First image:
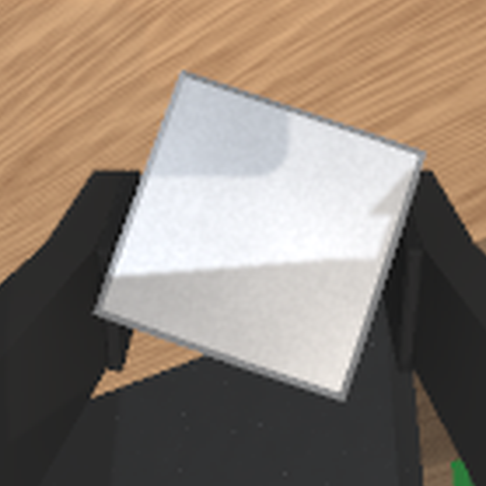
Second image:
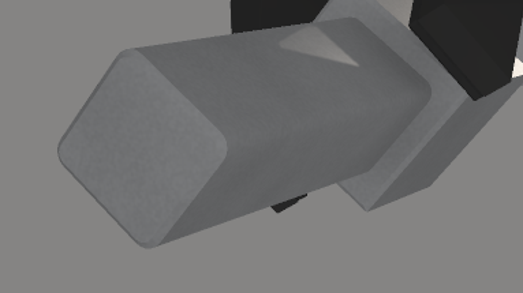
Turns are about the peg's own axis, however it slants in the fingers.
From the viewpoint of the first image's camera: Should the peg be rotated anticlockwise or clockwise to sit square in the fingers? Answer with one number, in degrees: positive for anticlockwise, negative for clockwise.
18.9
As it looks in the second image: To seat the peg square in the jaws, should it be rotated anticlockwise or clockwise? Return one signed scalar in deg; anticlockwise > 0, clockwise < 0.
-18.9
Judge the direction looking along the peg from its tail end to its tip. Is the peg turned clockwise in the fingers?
yes
